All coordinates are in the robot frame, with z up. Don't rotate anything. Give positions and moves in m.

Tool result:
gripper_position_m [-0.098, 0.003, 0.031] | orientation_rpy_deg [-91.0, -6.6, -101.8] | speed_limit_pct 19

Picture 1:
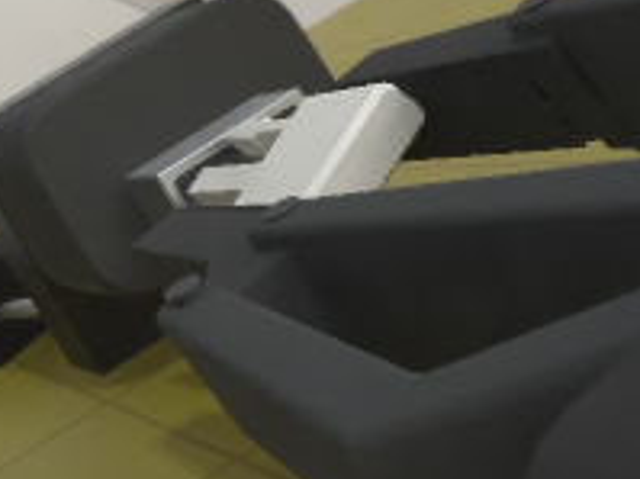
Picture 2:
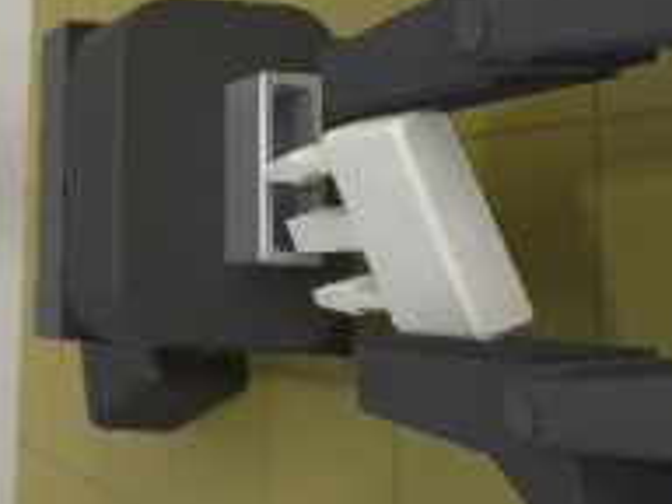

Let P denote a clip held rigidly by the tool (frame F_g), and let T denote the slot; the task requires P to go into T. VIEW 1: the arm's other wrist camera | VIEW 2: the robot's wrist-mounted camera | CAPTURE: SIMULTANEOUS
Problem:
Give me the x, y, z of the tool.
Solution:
[-0.098, 0.003, 0.031]
